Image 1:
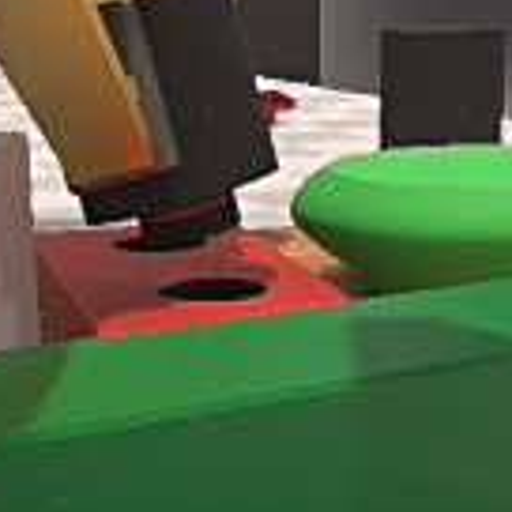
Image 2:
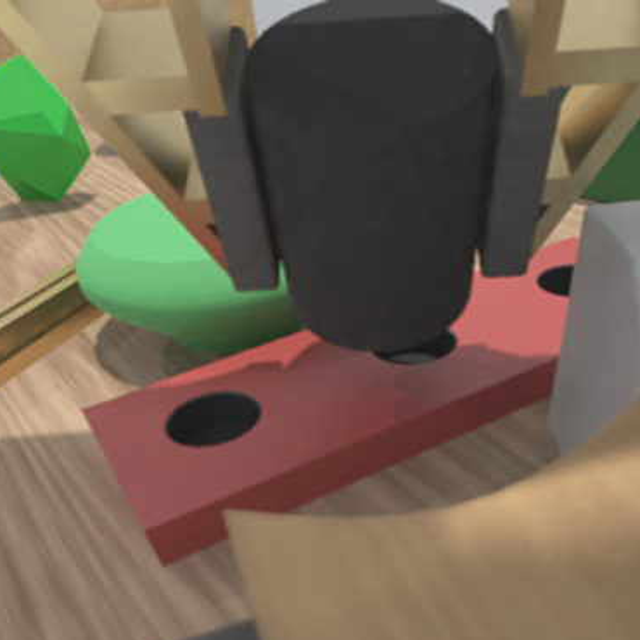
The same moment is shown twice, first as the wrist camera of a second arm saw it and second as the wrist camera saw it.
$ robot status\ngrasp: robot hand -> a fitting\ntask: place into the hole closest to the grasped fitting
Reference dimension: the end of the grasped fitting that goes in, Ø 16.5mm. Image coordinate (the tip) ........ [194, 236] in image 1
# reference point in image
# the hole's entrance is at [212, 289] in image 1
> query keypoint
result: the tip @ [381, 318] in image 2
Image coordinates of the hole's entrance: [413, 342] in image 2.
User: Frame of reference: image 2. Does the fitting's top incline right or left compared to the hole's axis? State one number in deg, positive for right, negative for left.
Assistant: 2
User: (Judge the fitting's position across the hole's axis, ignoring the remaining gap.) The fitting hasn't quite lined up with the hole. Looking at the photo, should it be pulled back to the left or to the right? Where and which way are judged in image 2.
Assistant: It should be pulled back to the right.
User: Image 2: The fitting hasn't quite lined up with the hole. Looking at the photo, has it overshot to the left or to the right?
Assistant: It has overshot to the left.
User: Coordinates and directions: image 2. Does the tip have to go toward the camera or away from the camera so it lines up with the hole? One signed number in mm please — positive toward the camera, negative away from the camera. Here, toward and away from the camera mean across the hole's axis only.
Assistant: -5
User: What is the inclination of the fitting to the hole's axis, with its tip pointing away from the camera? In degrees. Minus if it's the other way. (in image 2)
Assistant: 15
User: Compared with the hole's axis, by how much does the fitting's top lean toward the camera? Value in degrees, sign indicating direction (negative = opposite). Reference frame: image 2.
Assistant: 15
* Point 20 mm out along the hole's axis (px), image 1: [210, 164]
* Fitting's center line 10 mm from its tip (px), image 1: [177, 176]
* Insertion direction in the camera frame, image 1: [0.02, 0.95, 0.32]
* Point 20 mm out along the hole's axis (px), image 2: [410, 229]
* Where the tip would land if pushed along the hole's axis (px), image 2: [384, 356]
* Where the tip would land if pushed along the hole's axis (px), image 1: [195, 281]
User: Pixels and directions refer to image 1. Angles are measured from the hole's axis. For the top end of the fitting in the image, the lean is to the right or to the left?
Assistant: left
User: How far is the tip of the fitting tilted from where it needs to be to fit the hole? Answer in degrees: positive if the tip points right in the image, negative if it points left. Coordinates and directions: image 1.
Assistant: +15°
